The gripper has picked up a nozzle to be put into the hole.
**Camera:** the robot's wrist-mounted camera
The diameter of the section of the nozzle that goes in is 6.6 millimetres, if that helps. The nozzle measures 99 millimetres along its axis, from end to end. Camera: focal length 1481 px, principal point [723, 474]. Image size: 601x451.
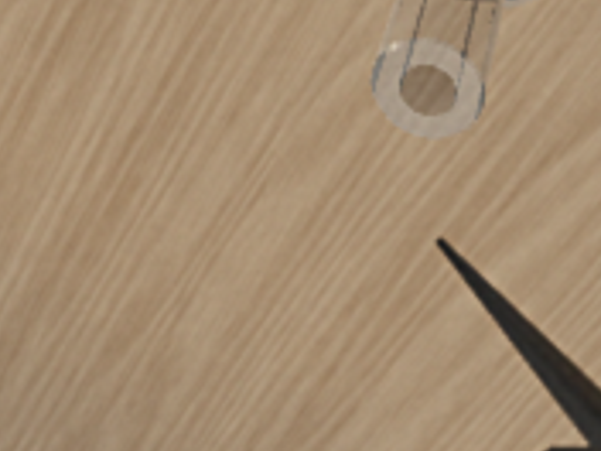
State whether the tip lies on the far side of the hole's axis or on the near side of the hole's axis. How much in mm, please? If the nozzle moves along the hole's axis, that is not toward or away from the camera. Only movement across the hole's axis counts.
21.5 mm to the far side
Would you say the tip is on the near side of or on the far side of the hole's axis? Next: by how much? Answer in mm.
21.5 mm to the far side
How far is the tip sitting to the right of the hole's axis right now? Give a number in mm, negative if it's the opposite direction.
5.8
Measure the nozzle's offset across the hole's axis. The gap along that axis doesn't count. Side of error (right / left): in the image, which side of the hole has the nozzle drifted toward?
Right
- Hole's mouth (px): [427, 90]
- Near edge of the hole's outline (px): [433, 65]
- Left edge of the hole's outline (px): [399, 82]
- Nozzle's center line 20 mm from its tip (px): [514, 324]
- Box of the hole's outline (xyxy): [399, 64, 456, 116]
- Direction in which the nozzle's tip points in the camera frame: [-0.58, -0.61, 0.54]
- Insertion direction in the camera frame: [-0.01, -0.70, 0.71]
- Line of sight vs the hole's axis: 32 degrees
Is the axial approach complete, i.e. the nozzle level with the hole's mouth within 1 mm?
Yes
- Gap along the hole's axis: 0.5 mm
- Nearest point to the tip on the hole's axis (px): [427, 92]
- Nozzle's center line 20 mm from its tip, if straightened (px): [419, 336]
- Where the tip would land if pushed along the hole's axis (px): [440, 238]
